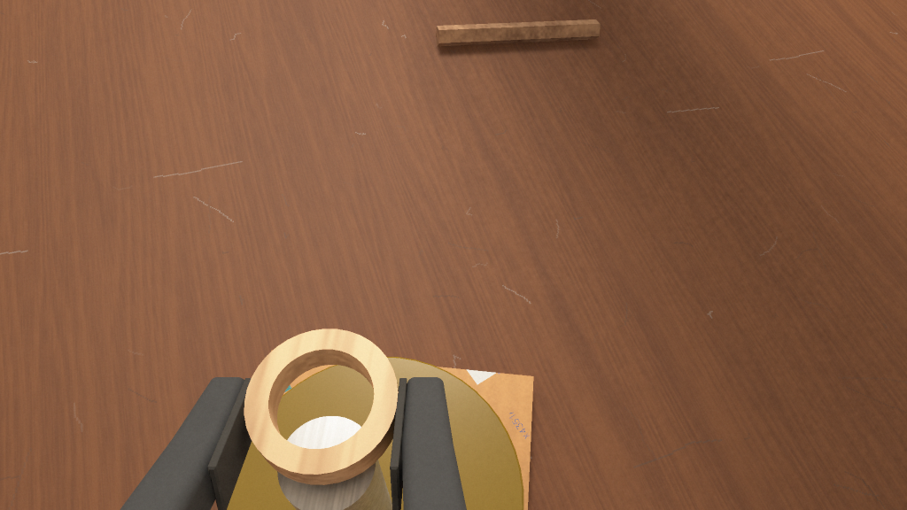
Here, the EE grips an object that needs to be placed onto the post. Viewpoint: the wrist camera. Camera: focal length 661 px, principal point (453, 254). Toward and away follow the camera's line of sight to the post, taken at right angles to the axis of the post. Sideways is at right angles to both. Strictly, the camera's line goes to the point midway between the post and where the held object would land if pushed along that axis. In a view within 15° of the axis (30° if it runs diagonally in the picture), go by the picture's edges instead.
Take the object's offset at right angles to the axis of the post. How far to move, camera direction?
9 mm toward the camera.
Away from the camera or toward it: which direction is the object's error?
Away from the camera.
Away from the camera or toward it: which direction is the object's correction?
Toward the camera.
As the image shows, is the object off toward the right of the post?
Yes
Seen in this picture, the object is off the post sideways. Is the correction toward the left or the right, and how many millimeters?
Toward the left, 5 mm
